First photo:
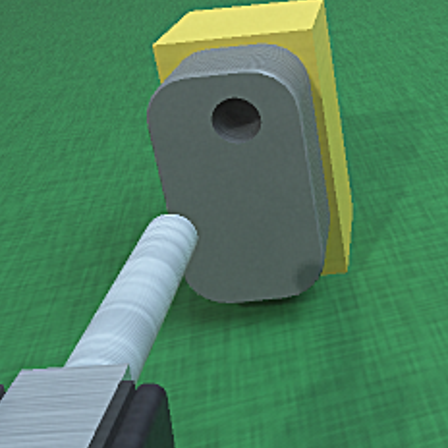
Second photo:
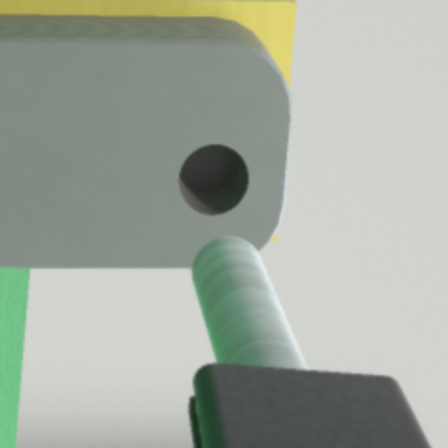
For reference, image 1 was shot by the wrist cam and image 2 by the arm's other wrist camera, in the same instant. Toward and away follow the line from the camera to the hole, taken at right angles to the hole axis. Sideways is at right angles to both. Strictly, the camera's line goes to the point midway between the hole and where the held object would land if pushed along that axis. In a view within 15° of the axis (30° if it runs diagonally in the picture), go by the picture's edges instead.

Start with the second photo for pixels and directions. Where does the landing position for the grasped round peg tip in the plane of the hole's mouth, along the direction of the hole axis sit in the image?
x=199, y=164
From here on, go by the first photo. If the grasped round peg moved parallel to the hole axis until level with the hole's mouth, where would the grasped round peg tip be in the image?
x=227, y=131
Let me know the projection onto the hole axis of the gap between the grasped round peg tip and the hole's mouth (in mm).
53 mm
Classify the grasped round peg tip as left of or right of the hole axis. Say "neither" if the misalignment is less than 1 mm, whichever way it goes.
neither
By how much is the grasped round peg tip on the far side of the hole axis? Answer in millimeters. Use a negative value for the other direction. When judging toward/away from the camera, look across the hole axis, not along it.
4
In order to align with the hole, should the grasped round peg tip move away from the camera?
no
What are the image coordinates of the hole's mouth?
x=236, y=120
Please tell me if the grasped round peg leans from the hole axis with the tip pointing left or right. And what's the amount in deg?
left, 0.4 degrees
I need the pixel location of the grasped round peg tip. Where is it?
x=171, y=237
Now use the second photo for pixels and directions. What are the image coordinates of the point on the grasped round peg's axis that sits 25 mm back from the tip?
x=256, y=354
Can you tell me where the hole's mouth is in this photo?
x=213, y=180
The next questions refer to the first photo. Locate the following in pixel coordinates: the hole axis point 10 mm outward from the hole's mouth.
x=228, y=136
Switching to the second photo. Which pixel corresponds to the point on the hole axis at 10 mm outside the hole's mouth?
x=218, y=197
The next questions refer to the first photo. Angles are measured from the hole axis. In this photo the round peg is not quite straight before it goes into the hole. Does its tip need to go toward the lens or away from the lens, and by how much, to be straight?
Toward the lens, 4.4°
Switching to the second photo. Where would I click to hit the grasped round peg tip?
x=226, y=270
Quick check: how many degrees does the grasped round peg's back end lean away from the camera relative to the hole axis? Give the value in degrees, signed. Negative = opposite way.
3.7
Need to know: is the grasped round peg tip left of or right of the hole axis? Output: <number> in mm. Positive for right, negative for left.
-2
